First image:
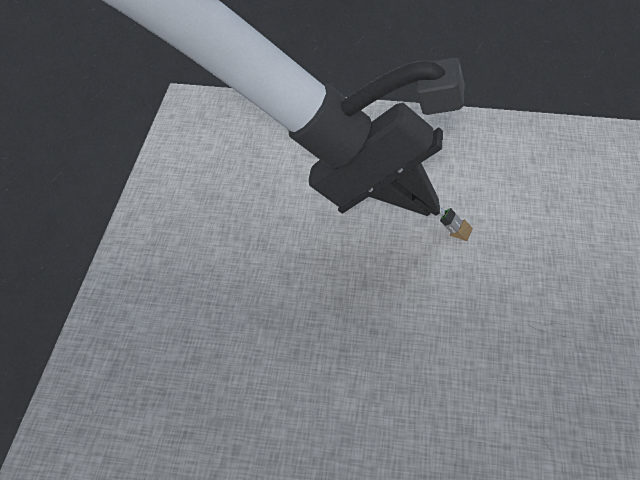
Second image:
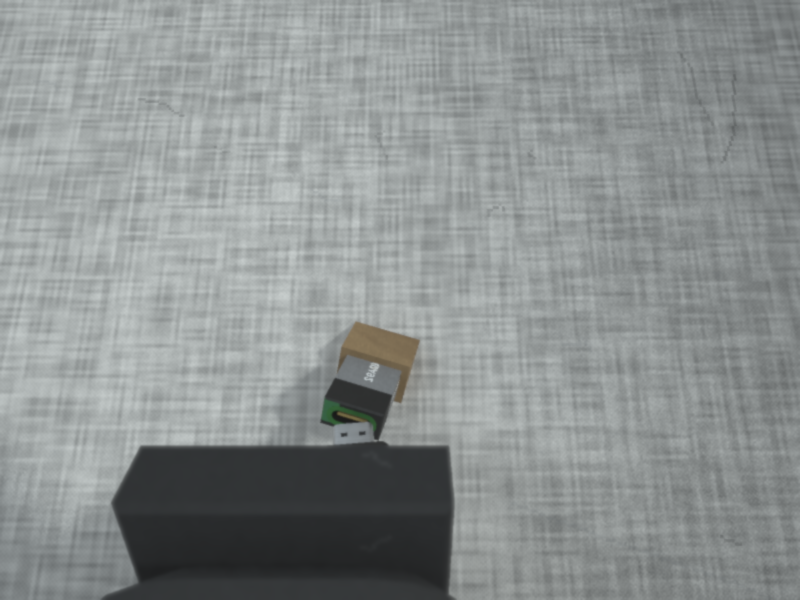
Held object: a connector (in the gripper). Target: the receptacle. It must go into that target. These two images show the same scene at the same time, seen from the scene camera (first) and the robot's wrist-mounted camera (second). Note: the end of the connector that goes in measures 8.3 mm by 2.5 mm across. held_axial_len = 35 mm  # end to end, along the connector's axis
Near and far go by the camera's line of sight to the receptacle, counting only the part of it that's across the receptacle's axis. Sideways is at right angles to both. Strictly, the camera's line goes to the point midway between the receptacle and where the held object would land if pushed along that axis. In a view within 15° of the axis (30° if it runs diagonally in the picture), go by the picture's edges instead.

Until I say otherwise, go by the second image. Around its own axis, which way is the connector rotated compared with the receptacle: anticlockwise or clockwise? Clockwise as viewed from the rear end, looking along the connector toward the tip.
Anticlockwise
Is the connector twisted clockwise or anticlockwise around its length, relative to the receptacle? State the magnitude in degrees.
Anticlockwise, 11 degrees
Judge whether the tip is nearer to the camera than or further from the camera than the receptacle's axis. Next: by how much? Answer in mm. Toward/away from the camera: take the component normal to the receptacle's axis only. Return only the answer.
Nearer, 0.9 mm
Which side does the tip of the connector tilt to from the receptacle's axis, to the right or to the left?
Left
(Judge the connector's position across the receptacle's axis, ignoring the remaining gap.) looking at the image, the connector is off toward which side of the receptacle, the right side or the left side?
the right side
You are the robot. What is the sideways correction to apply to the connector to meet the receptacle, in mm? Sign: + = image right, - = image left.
-0.9 mm
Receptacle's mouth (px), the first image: (445, 214)
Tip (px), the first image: (443, 212)
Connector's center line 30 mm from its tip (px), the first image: (418, 197)
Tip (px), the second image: (352, 426)
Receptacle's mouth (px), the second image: (351, 420)
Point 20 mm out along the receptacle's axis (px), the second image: (320, 488)
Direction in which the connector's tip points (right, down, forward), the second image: [-0.11, -0.54, 0.83]
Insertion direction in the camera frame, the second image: [0.22, -0.45, 0.86]
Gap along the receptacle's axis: 2.7 mm
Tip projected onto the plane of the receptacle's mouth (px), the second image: (356, 418)
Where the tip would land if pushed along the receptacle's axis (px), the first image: (445, 214)
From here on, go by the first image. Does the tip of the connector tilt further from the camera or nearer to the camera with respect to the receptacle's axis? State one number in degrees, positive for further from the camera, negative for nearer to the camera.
14
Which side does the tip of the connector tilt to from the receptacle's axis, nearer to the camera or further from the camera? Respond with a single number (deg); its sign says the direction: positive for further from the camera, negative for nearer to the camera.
14
